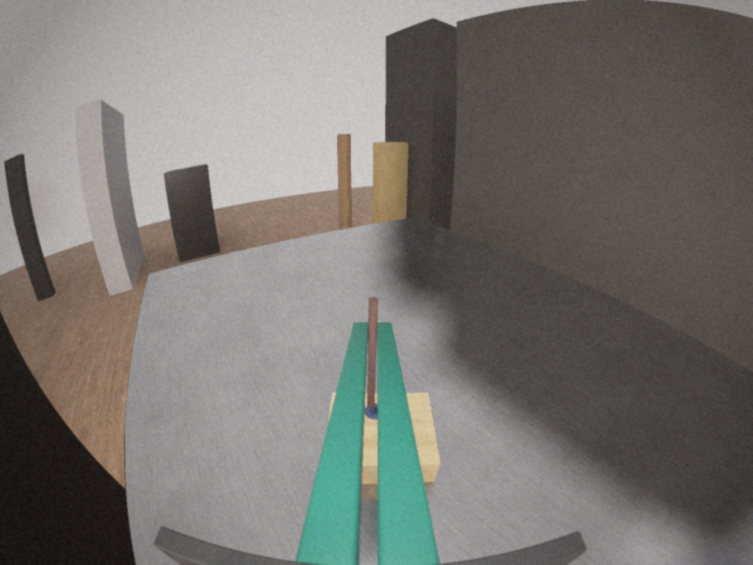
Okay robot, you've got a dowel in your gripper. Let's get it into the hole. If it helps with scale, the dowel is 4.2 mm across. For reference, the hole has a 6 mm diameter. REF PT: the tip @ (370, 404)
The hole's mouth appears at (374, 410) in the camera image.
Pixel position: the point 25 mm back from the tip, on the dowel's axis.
(371, 372)
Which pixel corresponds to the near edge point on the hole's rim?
(374, 413)
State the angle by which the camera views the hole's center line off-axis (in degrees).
39.8°
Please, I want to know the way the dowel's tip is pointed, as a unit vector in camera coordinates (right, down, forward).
[-0.03, 0.90, 0.44]
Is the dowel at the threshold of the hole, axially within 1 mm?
no
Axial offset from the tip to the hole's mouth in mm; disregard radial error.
10 mm
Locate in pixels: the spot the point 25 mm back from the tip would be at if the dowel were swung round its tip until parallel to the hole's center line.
(370, 372)
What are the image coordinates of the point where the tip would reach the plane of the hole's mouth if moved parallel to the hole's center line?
(371, 415)
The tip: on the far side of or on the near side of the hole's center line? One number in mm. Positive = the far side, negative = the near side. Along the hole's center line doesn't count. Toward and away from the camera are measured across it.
-4
